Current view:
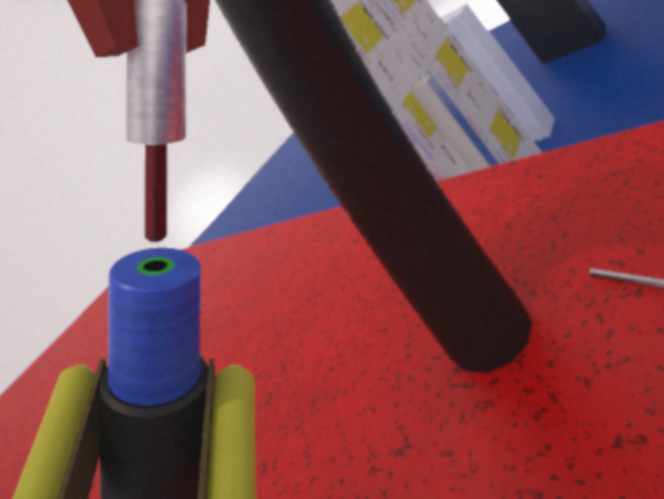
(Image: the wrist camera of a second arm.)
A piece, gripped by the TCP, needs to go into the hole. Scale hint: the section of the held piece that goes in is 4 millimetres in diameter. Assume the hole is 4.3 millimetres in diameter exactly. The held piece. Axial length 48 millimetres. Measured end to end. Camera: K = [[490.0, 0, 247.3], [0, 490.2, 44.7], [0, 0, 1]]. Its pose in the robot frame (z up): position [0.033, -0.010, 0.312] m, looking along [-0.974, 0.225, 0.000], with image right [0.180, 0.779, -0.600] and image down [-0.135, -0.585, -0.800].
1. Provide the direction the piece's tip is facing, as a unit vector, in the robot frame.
[-0.16, -0.59, -0.79]
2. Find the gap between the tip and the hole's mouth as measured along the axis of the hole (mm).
4.9
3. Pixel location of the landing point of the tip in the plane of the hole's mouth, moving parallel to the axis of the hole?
[155, 266]
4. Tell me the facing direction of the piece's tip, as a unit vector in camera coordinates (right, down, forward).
[-0.01, 1.00, 0.02]
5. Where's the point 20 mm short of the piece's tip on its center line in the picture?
[156, 126]
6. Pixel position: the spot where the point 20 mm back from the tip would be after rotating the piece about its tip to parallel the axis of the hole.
[156, 126]
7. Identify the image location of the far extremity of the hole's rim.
[155, 260]
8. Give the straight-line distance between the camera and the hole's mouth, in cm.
9.7 cm
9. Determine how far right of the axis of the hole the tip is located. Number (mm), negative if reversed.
0.0
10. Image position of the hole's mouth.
[155, 266]
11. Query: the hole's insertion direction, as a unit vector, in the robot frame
[-0.16, -0.58, -0.80]
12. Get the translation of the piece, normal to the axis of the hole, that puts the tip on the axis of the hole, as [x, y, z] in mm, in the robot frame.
[-0.1, 0.0, 0.0]
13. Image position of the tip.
[155, 239]
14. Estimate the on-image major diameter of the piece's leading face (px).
16
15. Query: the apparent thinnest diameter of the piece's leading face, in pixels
6
